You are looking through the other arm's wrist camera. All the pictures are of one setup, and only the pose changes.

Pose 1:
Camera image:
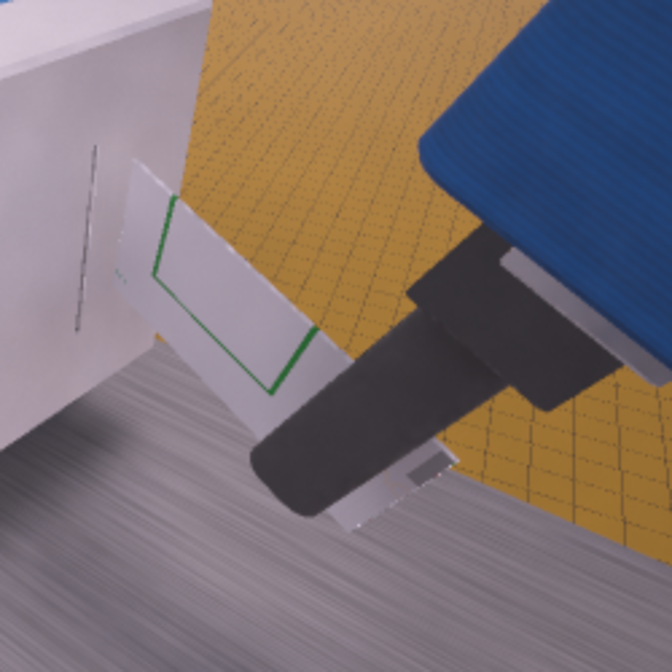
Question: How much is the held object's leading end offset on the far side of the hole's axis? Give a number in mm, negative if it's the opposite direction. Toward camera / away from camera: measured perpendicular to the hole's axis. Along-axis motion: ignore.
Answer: -1

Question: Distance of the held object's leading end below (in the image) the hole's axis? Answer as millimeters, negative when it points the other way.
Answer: -8

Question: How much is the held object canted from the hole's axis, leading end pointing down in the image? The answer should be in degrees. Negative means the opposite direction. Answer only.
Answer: -19
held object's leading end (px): (122, 229)
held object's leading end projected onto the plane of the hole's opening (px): (97, 218)
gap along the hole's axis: 8 mm

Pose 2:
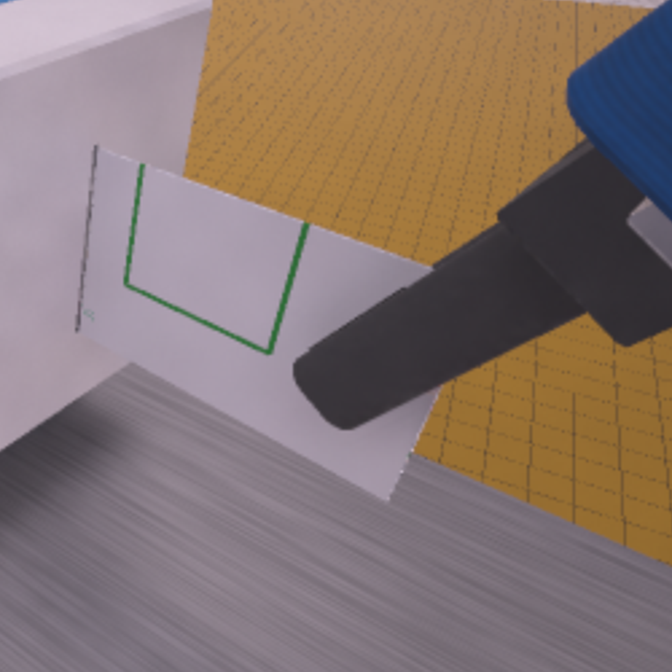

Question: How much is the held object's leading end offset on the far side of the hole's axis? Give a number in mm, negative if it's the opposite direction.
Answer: 0

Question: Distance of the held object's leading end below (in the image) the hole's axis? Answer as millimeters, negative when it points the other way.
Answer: 0

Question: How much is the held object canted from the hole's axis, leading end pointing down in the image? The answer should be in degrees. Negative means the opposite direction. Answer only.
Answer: 0
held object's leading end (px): (88, 247)
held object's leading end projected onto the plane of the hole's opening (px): (86, 246)
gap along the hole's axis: 1 mm

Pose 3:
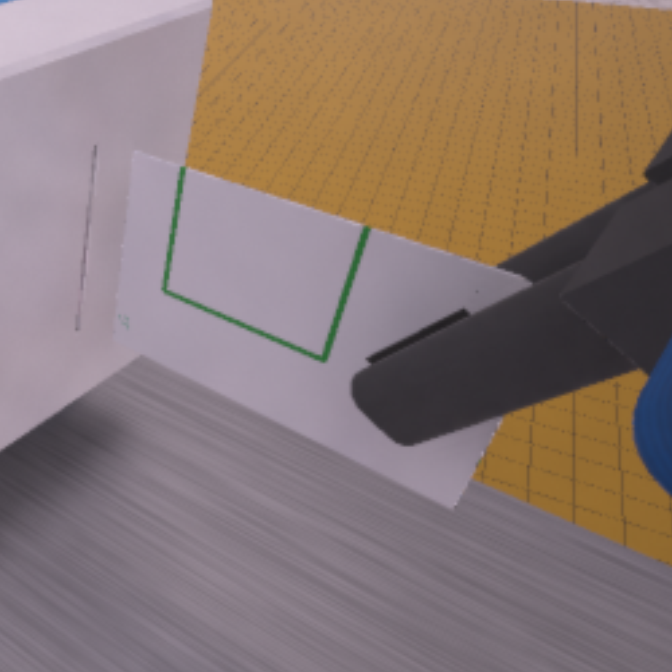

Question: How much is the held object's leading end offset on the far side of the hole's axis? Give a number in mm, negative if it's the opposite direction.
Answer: -2

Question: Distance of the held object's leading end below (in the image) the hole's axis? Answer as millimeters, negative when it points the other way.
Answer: -2

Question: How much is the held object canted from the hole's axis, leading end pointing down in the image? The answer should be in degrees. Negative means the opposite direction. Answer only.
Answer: 1
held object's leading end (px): (122, 253)
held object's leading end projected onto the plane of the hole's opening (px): (87, 237)
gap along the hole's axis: 11 mm

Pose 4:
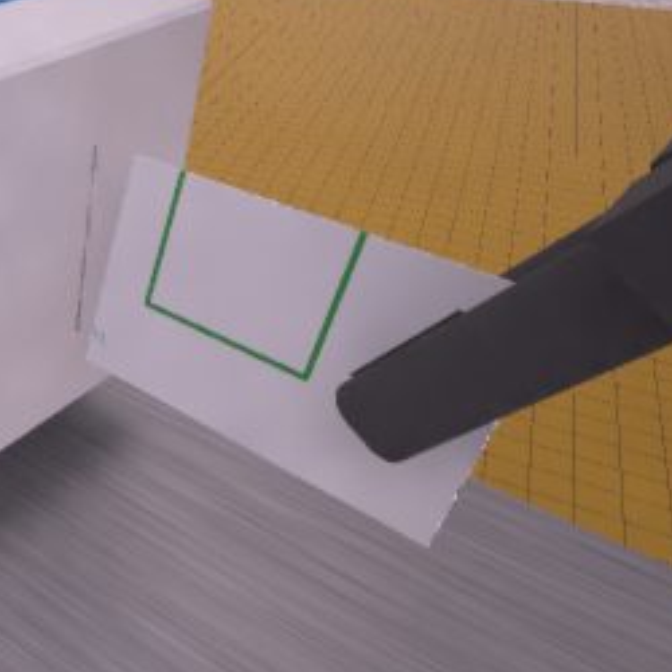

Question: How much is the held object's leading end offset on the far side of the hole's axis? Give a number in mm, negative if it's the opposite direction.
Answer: -6

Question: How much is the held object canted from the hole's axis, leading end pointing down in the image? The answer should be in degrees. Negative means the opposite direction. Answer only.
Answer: 1
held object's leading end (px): (108, 263)
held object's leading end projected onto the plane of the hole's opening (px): (72, 246)
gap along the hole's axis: 12 mm

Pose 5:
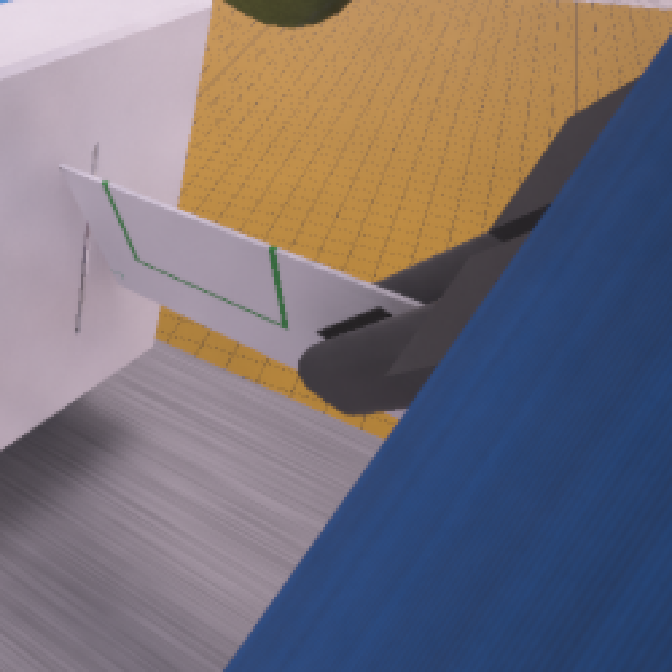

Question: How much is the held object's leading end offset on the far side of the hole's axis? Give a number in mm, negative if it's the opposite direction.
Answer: -3

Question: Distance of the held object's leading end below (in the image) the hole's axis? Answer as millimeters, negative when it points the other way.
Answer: -4
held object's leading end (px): (91, 229)
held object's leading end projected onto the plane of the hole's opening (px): (89, 228)
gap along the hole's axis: 1 mm

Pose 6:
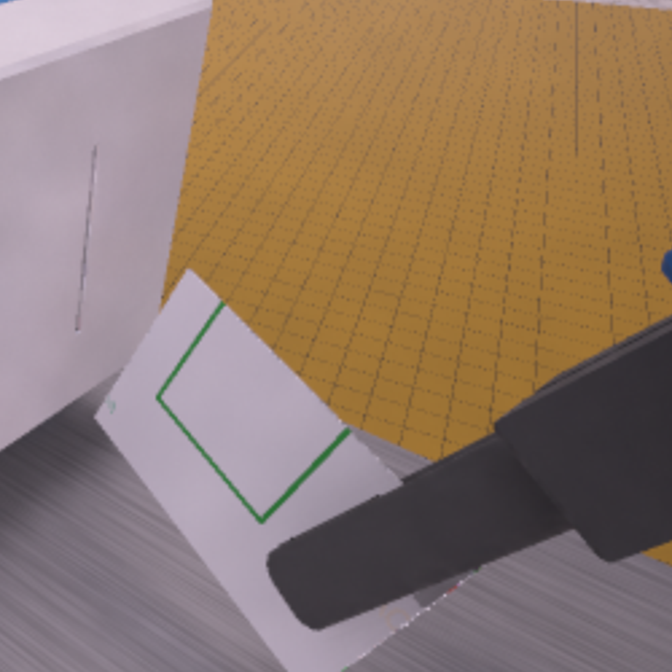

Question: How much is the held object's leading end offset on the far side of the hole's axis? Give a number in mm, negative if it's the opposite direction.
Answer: 16

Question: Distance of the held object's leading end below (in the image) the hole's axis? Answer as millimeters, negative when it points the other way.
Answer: 18

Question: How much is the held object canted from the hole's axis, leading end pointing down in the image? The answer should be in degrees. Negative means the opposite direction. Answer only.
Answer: -19
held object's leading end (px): (138, 348)
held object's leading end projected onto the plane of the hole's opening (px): (82, 318)
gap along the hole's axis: 19 mm

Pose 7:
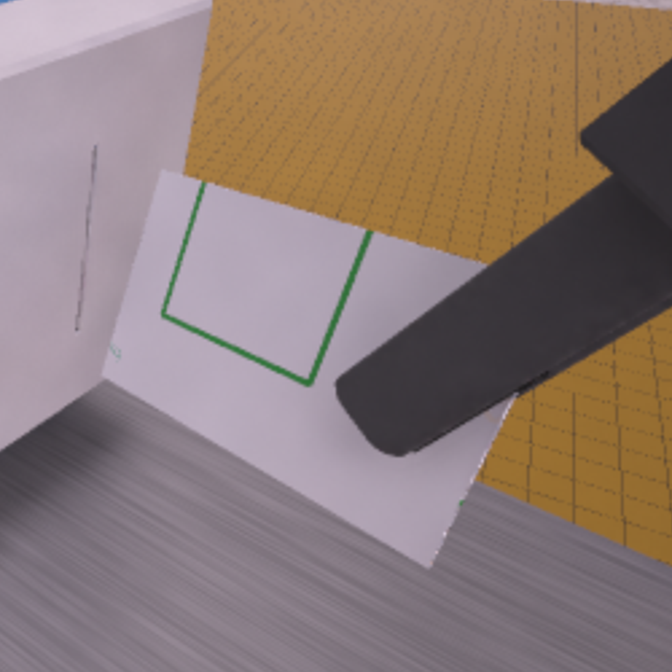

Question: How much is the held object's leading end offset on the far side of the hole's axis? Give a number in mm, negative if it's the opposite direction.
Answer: 2

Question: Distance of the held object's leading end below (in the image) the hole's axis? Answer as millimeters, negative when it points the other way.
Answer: 2

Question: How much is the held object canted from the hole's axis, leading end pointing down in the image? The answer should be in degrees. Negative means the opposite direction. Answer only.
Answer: 1
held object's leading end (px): (130, 277)
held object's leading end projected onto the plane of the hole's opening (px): (85, 256)
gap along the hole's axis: 14 mm

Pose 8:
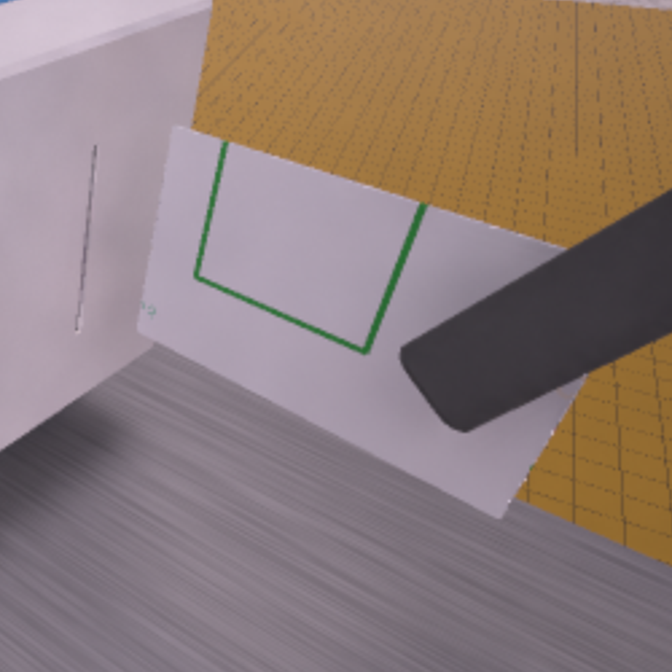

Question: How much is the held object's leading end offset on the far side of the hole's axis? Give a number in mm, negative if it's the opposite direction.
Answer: -6

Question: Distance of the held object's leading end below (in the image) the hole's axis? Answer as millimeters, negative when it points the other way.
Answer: -9

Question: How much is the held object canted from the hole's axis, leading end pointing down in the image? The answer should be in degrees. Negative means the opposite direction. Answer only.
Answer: 0
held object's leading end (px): (153, 236)
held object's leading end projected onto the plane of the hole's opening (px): (91, 209)
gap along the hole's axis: 19 mm
